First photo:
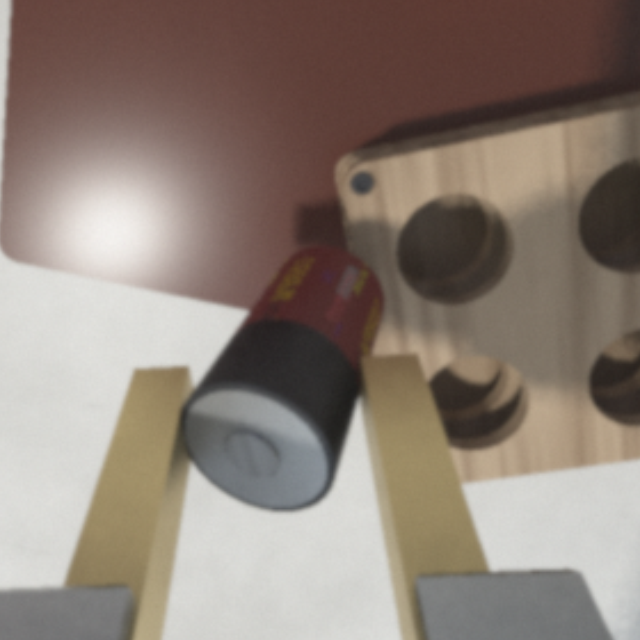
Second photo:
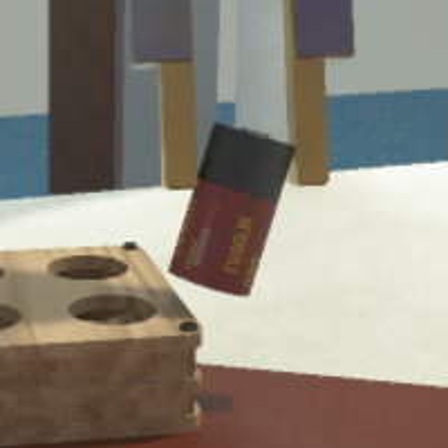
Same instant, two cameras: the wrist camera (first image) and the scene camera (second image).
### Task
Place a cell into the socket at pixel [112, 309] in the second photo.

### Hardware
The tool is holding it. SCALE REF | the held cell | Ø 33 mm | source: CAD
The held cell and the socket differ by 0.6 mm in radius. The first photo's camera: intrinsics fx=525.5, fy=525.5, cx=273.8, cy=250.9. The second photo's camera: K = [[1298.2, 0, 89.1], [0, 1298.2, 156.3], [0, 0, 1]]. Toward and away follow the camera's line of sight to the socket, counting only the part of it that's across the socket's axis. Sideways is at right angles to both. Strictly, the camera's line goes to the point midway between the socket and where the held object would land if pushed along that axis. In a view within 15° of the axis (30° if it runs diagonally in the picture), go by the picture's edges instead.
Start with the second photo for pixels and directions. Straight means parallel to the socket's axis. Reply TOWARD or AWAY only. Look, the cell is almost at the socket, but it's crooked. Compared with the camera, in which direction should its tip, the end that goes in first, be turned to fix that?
AWAY
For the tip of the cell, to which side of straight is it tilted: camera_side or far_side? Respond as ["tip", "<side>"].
["tip", "camera_side"]
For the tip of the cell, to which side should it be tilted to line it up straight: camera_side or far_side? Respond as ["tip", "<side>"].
["tip", "far_side"]
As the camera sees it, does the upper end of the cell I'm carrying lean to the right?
Yes
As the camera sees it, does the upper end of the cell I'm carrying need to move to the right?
No
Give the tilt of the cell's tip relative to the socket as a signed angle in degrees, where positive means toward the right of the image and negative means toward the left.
-16°
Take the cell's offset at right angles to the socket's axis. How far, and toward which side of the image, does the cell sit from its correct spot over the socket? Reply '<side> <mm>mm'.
right 36.5mm
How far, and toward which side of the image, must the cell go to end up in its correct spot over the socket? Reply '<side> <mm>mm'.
left 36.5mm
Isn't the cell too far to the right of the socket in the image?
Yes
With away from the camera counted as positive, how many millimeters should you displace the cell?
-13.8 mm
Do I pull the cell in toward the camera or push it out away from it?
Pull it in toward the camera, 13.8 mm.
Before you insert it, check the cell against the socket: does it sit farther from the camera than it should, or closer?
Farther
